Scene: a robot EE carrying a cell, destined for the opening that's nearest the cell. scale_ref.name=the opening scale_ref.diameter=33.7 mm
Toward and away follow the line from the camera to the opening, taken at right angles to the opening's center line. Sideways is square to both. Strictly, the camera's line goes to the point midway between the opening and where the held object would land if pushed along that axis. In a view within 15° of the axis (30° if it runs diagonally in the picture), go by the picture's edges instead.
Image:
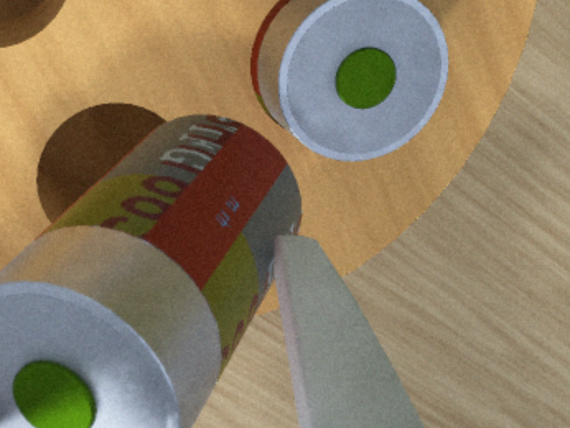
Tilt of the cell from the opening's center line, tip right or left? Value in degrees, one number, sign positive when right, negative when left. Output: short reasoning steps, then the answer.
Tip at (210, 202)
50 mm back along its center line: (93, 351)
If it were straight, that would be at (290, 326)
The difference has a component of 189.5 px left
At about 7.62 px/mm, that's 189.5 / 7.62 = 24.9 mm
Its rear end leans asin(24.9 / 50) = 30° that way, so its tip points right
Answer: +30
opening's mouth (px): (114, 179)
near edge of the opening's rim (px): (79, 111)
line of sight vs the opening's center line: 18 deg
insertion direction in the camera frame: [-0.08, -0.39, 0.92]
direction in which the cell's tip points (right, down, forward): [0.42, -0.46, 0.78]
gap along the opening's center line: 35.2 mm
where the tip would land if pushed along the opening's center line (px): (177, 149)
